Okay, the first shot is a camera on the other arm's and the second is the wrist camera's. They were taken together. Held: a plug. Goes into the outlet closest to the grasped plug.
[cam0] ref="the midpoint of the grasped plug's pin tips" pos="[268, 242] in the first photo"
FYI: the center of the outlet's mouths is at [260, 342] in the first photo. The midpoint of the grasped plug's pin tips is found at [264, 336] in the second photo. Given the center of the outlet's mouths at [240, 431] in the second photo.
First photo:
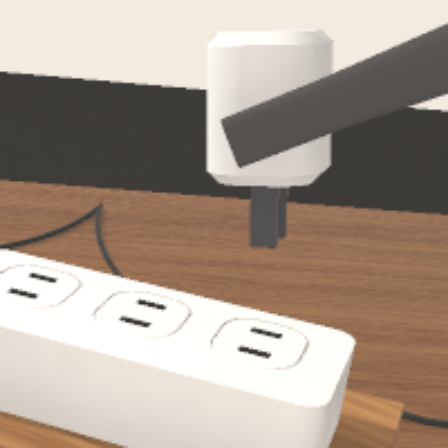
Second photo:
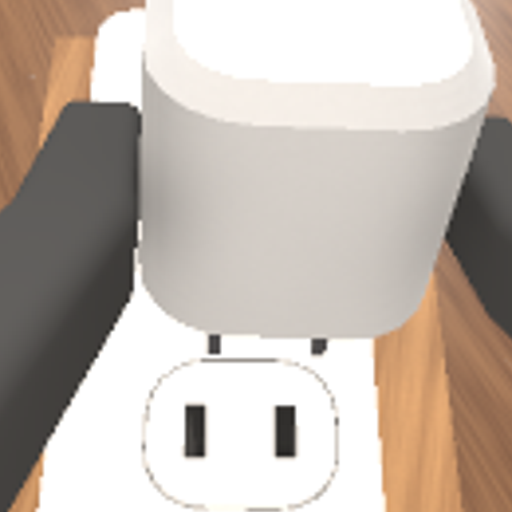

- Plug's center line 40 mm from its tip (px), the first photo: [270, 73]
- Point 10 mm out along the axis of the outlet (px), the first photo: [266, 305]
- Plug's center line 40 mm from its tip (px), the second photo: [305, 87]
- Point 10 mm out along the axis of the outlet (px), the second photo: [238, 403]
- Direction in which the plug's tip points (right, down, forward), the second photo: [-0.05, 0.72, 0.69]
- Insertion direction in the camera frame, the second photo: [0.06, 0.59, 0.81]
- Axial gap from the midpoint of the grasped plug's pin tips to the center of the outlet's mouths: 2.5 cm
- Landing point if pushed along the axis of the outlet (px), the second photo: [265, 412]
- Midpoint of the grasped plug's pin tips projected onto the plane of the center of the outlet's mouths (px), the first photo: [252, 334]
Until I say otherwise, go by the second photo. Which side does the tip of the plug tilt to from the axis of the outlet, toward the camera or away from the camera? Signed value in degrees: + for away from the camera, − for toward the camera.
-9.9
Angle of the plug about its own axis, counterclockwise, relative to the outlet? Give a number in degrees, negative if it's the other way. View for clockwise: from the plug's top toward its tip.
2.2
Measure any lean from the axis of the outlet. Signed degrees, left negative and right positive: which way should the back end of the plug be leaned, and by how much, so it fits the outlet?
-6.5°
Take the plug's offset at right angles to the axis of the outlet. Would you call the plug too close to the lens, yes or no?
No
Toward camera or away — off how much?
3 mm away from the camera.
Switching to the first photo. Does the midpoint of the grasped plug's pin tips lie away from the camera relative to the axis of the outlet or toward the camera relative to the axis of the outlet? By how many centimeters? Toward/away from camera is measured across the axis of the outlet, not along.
Away, 0.4 cm
